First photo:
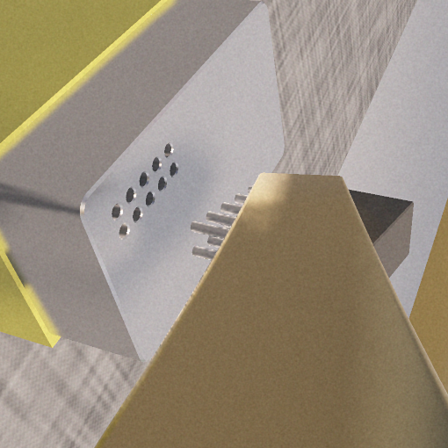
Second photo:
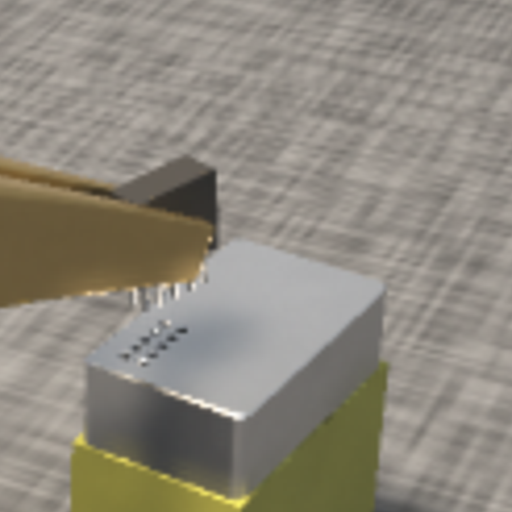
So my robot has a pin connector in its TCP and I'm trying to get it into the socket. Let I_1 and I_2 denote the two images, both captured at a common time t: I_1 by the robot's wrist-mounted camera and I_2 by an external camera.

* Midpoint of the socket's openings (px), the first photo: [147, 189]
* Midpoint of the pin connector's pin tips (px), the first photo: [223, 218]
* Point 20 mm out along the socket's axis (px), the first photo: [235, 206]
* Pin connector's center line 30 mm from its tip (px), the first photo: [364, 251]
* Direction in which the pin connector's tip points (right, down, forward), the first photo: [-0.87, -0.22, 0.44]
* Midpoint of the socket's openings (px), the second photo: [153, 342]
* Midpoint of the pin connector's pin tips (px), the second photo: [168, 292]
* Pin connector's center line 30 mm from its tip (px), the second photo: [163, 193]
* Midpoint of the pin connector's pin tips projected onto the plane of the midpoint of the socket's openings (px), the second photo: [165, 347]
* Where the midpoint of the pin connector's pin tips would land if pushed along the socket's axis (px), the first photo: [151, 204]

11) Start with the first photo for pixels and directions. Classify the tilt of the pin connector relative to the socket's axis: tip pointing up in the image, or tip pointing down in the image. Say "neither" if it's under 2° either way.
neither

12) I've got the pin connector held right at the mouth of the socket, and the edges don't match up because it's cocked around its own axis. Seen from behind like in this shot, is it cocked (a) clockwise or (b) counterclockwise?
a

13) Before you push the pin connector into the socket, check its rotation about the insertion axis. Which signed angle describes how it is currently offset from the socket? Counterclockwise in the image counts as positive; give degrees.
-18°

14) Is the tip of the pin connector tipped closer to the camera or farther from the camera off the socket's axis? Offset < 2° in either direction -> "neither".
Farther

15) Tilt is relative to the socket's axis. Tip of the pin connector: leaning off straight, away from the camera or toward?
Away

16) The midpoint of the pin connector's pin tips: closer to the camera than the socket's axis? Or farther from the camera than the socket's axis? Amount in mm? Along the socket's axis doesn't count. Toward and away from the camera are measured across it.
Farther, 2.5 mm

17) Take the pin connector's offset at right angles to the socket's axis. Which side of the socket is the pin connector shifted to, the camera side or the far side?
The far side, 2.5 mm.

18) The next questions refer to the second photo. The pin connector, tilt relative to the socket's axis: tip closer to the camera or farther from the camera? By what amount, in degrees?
Farther, 3°

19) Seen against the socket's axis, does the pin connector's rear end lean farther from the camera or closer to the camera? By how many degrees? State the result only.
Closer, 3°
